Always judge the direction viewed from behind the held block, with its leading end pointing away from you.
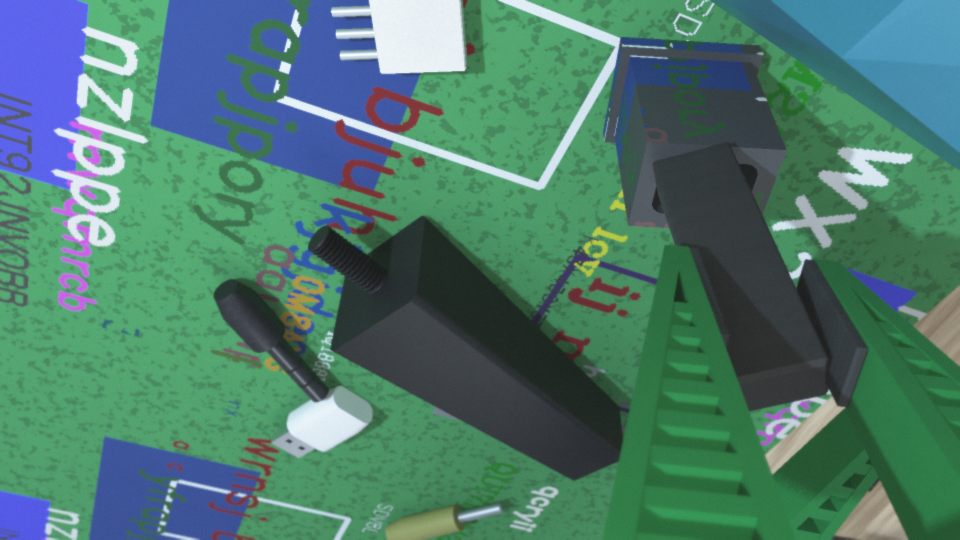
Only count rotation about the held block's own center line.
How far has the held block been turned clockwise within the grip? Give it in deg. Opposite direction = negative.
-19

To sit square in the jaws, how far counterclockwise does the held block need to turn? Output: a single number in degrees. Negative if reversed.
-19
